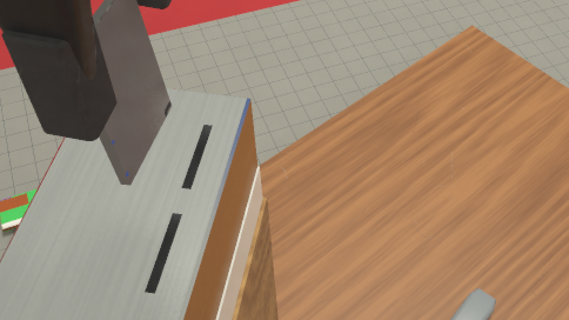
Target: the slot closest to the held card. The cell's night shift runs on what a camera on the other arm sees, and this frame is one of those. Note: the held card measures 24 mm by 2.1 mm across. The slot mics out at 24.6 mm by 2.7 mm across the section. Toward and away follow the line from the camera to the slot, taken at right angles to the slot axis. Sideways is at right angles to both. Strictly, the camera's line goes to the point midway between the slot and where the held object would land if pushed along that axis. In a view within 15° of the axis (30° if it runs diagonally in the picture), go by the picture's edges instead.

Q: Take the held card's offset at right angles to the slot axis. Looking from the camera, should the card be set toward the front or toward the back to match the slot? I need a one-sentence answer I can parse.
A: It should be set toward the back.
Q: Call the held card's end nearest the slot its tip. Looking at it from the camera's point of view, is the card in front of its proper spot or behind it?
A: front
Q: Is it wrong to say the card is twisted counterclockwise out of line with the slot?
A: Yes
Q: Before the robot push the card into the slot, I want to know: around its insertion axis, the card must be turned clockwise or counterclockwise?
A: Counterclockwise
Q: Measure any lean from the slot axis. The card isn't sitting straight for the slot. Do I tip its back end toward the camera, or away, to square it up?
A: Toward
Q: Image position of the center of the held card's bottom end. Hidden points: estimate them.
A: (148, 143)
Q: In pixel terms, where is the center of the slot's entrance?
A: (164, 251)
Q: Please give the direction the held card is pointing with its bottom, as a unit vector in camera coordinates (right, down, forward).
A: [0.06, 0.69, 0.72]
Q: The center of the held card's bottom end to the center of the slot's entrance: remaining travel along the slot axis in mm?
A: 45.3 mm
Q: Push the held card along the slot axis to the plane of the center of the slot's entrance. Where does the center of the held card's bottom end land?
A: (181, 253)
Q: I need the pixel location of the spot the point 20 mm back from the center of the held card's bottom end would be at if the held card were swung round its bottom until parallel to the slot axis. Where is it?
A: (127, 75)
